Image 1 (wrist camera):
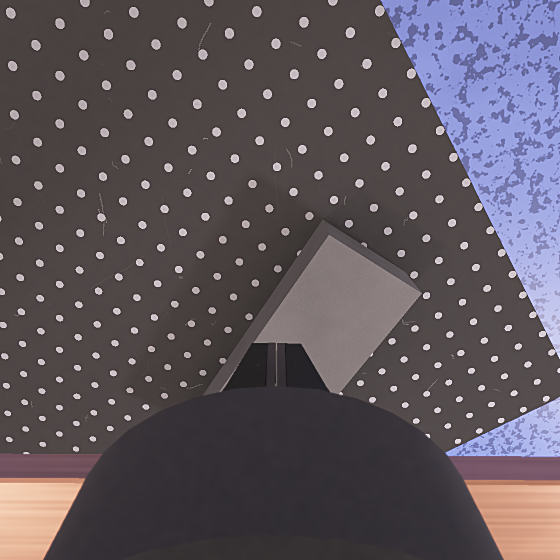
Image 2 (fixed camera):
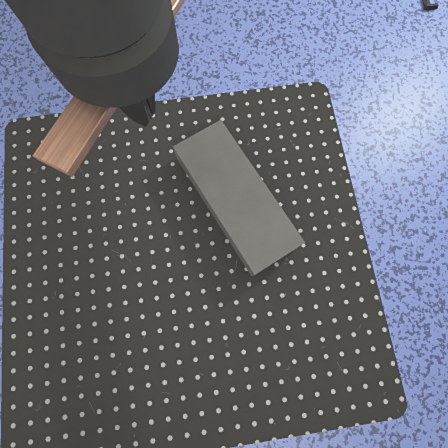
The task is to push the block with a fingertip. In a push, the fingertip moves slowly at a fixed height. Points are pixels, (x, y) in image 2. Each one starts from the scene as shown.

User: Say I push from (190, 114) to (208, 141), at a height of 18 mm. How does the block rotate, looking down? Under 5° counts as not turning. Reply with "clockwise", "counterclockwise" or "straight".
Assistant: straight

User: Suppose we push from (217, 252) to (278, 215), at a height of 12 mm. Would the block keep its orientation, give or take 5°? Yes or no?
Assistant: No

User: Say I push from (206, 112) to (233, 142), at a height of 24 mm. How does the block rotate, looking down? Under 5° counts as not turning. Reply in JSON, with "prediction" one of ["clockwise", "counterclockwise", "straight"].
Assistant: {"prediction": "clockwise"}

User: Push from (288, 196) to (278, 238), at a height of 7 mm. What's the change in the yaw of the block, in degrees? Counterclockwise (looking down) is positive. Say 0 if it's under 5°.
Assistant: -16

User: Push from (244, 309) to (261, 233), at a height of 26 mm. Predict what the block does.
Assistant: It slides, and turns counterclockwise by about 20° (seen from above).

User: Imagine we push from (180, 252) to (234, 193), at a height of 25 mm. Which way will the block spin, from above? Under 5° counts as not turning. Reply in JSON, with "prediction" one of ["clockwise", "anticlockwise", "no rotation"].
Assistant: {"prediction": "no rotation"}

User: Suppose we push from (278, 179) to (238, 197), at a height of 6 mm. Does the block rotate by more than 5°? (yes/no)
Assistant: no

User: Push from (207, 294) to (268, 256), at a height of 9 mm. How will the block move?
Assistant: It slides, and turns counterclockwise by about 20° (seen from above).

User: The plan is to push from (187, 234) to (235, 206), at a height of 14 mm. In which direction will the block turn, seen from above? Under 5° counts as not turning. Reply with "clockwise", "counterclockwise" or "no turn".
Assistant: counterclockwise

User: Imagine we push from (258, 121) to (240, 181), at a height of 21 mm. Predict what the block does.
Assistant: It slides, and turns counterclockwise by about 15° (seen from above).

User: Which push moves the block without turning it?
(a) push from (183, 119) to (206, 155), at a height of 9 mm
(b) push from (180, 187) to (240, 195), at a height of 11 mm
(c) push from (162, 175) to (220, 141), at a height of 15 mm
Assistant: (a)
